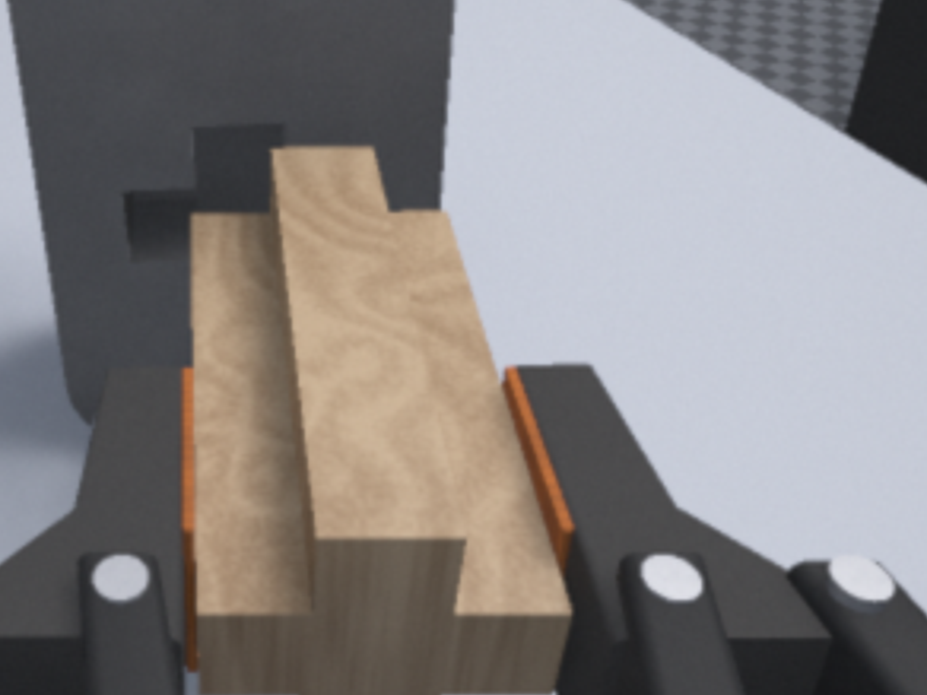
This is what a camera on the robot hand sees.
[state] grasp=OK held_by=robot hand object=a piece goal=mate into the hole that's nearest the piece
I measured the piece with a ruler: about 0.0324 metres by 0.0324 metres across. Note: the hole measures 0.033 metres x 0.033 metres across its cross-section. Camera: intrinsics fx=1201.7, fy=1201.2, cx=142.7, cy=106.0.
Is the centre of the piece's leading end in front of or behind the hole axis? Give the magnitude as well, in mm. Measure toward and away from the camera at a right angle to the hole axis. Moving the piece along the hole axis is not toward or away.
In front, 3 mm
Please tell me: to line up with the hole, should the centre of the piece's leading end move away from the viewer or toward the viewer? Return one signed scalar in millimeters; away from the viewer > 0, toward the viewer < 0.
3
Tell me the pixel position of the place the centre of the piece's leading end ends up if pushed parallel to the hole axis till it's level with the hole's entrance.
[308, 196]
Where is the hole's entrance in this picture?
[242, 222]
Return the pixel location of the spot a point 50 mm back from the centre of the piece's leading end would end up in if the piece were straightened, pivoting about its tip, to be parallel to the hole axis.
[367, 585]
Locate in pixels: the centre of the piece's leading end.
[316, 250]
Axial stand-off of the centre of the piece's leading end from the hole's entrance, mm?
12 mm
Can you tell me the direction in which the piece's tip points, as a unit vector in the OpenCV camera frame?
[0.03, -0.53, 0.85]
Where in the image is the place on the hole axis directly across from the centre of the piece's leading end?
[246, 277]
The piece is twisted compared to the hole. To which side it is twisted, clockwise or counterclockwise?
Clockwise
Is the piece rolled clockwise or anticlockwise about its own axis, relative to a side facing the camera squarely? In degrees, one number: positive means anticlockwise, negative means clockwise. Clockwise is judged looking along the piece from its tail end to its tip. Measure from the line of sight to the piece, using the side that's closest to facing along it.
-9
